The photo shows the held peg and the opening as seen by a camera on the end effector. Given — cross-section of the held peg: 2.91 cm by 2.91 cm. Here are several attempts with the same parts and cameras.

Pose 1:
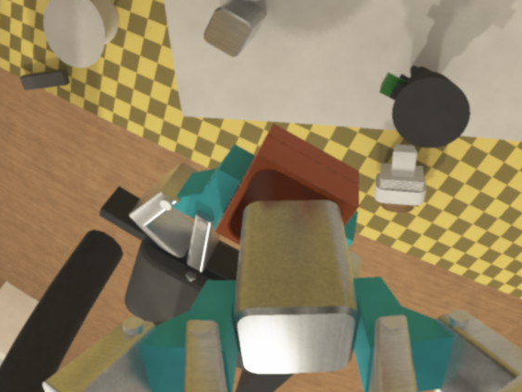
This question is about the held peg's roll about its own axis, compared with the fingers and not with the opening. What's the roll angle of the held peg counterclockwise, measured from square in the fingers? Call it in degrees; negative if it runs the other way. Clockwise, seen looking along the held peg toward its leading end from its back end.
0
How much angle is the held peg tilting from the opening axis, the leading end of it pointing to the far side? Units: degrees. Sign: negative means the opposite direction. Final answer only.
-4
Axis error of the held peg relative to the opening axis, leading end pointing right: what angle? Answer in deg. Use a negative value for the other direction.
-10
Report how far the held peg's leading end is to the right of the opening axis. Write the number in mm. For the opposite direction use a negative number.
3.9
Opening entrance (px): [282, 221]
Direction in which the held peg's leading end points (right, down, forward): [-0.03, -0.52, 0.85]

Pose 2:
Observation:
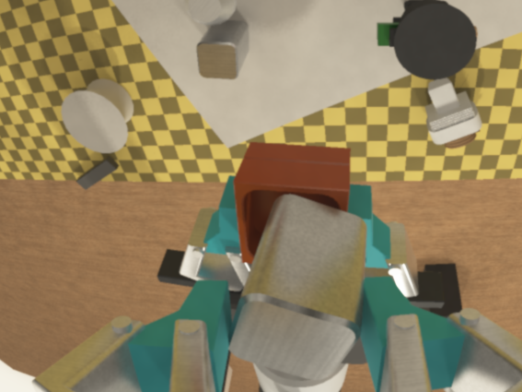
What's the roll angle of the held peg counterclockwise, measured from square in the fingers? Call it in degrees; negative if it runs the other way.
-16
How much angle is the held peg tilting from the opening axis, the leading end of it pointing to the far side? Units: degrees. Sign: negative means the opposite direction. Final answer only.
1
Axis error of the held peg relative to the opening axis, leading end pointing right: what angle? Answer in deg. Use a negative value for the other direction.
3
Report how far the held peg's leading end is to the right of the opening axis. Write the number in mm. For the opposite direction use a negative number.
6.8
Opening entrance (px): [290, 230]
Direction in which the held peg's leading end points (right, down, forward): [0.16, -0.48, 0.86]

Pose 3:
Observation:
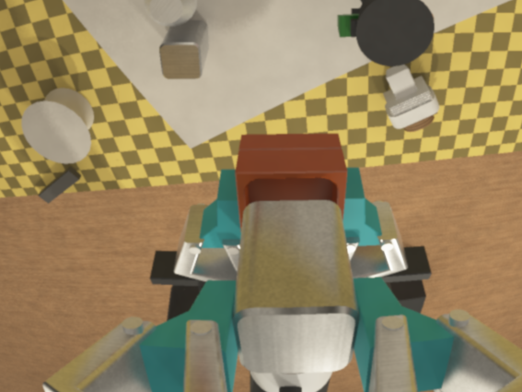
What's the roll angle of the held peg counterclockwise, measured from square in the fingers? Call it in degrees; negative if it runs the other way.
0
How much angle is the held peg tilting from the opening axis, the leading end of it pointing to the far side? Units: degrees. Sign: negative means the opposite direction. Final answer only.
0
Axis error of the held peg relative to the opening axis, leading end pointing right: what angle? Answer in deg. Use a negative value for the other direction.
0
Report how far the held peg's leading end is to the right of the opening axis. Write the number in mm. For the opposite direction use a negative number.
0.0
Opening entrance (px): [291, 216]
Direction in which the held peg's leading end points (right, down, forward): [-0.03, -0.52, 0.85]

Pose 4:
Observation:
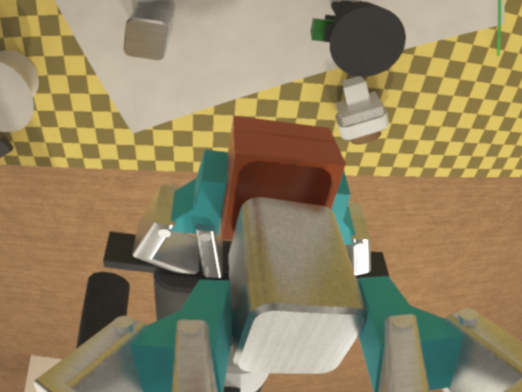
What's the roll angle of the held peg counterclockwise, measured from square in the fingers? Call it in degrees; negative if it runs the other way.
-16
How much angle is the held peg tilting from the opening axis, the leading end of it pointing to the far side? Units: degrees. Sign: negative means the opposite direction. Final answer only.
0
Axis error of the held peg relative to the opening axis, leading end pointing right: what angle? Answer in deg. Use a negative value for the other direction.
0
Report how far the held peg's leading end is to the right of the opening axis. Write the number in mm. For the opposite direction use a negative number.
-2.0
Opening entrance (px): [280, 204]
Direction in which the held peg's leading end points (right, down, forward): [-0.15, -0.51, 0.85]

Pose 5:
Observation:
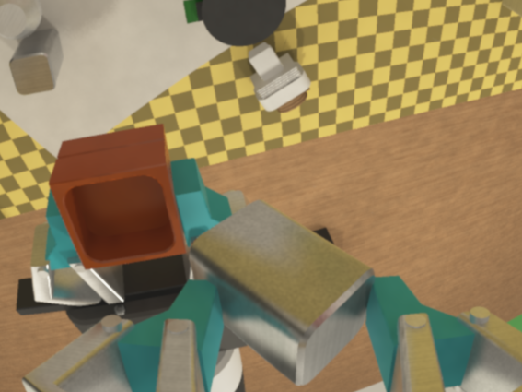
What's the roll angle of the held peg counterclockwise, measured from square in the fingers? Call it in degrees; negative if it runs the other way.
-1
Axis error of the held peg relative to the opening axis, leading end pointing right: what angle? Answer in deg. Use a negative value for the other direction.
-30
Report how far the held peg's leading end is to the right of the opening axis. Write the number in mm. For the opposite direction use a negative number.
31.5
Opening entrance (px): [120, 222]
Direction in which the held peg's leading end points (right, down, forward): [-0.74, -0.39, 0.55]

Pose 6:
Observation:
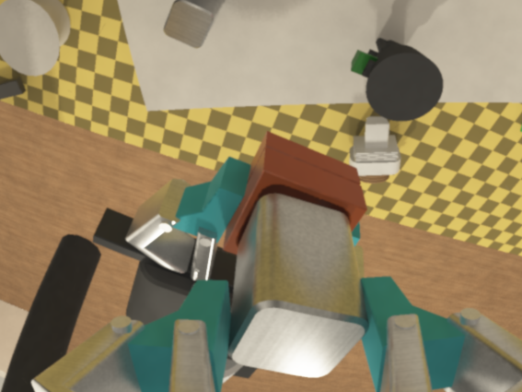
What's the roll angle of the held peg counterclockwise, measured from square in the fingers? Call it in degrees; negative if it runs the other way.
-22
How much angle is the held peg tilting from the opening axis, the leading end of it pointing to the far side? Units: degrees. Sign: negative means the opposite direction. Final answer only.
-1
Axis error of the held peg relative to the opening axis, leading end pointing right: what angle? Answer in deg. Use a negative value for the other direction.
-1
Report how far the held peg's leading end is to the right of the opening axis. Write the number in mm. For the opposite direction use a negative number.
-0.1
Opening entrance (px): [292, 231]
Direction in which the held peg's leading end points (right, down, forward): [-0.03, -0.52, 0.85]

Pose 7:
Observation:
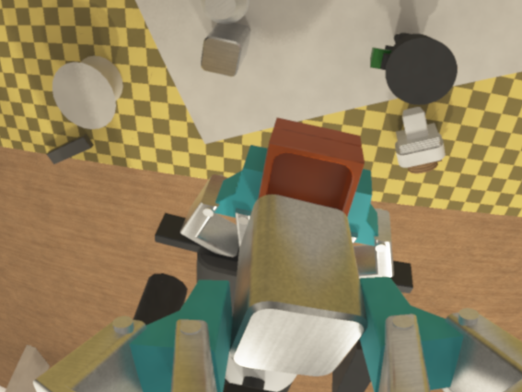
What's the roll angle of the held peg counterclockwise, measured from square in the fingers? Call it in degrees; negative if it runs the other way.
-18
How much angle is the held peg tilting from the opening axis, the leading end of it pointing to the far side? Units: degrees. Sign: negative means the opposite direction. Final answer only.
-5
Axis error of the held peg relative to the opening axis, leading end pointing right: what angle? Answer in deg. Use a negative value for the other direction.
-6
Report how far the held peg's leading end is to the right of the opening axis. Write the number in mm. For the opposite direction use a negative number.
-3.3
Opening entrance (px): [306, 194]
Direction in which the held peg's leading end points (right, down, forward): [-0.03, -0.52, 0.85]

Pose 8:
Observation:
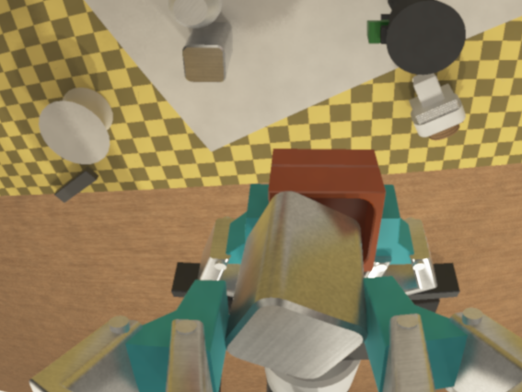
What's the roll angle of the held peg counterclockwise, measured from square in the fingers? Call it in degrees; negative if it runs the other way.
-27
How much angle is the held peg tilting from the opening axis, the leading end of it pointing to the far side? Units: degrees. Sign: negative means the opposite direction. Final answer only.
0
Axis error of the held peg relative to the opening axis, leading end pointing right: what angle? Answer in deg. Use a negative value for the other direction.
3
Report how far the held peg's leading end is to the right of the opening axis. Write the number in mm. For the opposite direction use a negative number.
-7.2
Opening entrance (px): [324, 236]
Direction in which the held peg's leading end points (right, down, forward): [0.06, -0.52, 0.85]
